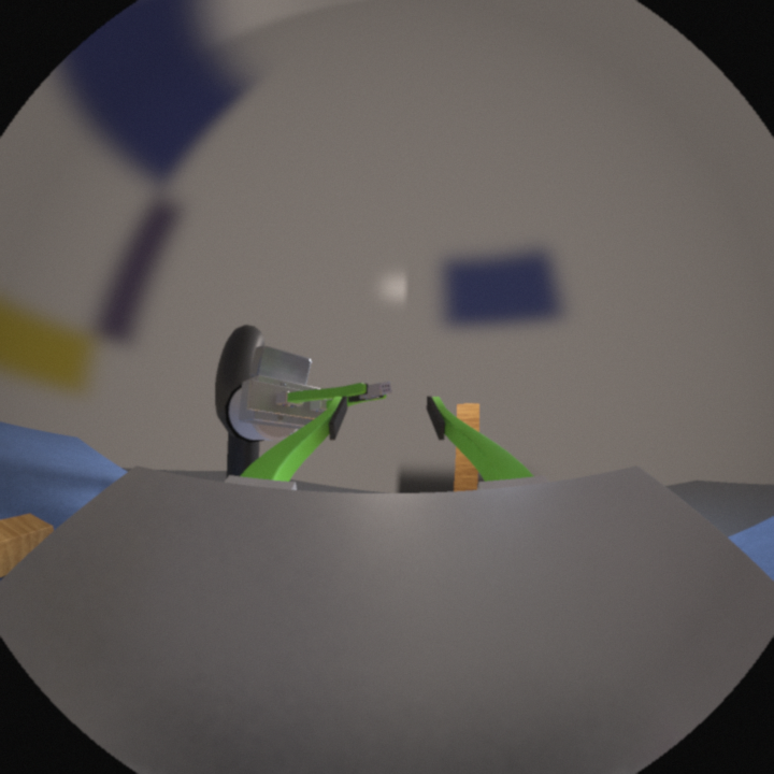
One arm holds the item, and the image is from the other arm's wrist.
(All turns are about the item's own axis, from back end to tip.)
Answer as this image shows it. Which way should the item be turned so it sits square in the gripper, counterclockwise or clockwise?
Clockwise
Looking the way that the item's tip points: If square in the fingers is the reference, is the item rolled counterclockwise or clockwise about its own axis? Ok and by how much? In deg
Clockwise, 17 deg
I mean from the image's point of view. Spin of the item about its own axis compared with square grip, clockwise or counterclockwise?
Counterclockwise
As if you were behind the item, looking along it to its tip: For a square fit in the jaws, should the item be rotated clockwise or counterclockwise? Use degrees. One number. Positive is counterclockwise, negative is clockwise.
17
